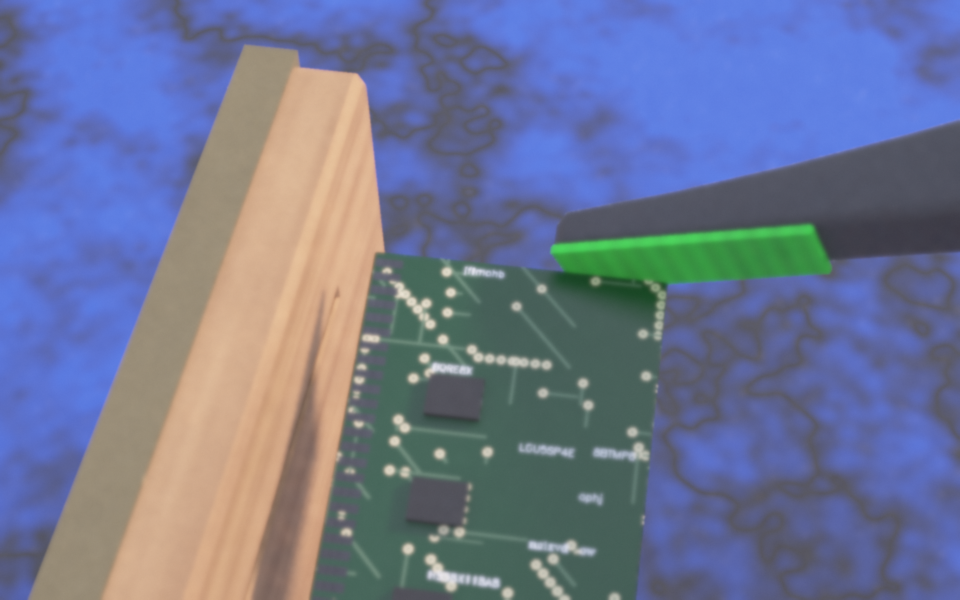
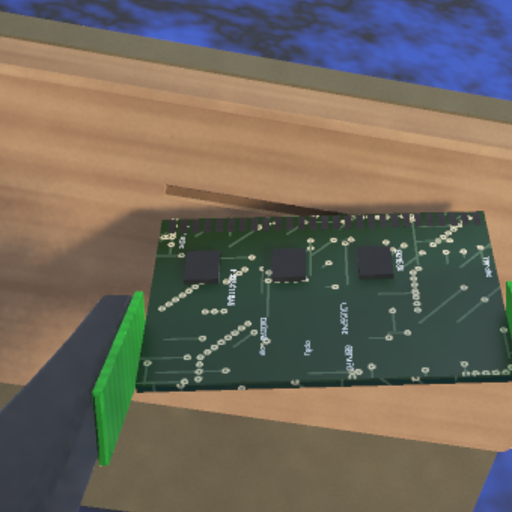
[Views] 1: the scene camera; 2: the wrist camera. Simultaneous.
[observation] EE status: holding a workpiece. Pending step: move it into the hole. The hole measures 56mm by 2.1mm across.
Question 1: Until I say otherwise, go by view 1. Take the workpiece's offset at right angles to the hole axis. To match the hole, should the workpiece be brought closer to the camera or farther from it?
Farther

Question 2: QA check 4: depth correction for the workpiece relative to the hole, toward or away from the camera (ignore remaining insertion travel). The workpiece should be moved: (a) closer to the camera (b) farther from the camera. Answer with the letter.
b

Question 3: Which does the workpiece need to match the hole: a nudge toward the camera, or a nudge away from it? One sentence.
It needs a nudge away from the camera.

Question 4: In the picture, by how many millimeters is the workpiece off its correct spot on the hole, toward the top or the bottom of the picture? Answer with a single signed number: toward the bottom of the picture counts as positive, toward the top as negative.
-2.4 mm

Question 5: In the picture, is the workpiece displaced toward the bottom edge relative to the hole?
No

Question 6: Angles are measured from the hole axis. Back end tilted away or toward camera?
away

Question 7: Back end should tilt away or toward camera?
toward

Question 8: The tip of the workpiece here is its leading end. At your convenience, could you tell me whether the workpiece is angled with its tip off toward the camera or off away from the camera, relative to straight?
Toward
